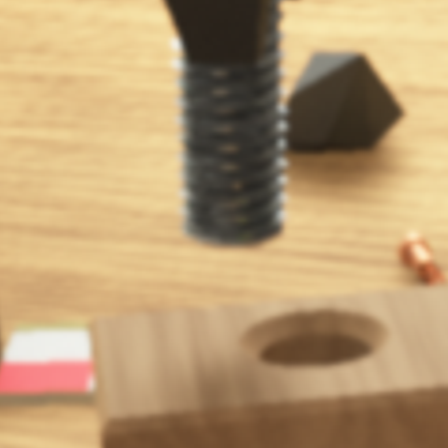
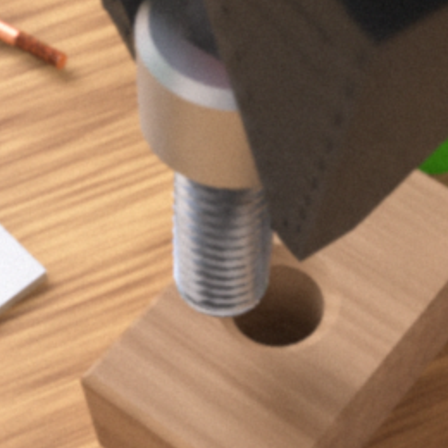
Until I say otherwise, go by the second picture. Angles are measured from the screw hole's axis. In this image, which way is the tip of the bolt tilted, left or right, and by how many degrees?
Left, 3 degrees
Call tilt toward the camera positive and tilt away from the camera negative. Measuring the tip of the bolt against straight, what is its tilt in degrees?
+2°
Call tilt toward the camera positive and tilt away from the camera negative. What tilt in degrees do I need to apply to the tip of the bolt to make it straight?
-2°
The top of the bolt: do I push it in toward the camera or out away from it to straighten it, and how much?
In toward the camera, 2 degrees
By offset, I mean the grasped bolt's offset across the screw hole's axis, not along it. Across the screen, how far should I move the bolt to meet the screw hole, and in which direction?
7 mm to the right
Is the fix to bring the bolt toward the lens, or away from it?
Away from the lens, 5 mm.
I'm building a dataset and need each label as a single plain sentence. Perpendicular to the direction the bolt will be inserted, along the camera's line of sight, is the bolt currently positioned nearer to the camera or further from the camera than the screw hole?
It is positioned nearer to the camera.
